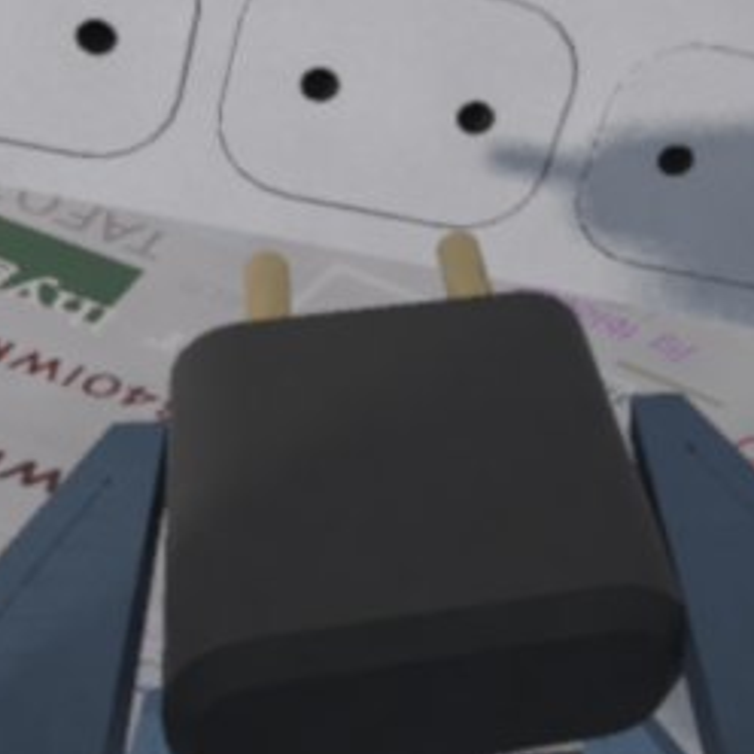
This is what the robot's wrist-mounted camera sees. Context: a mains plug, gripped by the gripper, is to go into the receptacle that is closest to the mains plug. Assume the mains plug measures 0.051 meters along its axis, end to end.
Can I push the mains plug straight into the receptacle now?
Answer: Not yet. Tilt the mains plug's rear end 6° left and 2° closer to the camera, pivoting on its tip. Turn it 16° clockwise, as seen from its rear end. Shift the mains plug 4.3 mm right and 0.9 mm closer to the camera. Then push it straight in.
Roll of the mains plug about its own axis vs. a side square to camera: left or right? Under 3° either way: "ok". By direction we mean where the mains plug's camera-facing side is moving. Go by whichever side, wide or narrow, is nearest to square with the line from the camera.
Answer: Right
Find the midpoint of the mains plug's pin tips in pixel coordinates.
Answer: (362, 255)
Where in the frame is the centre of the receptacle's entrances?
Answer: (398, 101)
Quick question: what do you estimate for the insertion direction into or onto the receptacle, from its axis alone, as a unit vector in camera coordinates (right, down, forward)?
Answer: [-0.08, -0.46, 0.88]
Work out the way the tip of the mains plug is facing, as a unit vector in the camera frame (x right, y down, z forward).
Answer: [-0.18, -0.49, 0.85]
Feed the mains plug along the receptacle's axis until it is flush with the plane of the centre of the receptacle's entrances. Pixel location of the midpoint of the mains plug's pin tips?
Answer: (362, 108)
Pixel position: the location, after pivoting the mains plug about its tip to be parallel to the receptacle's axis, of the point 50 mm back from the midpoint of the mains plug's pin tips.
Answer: (361, 687)
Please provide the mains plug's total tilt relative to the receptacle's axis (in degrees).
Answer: 6°
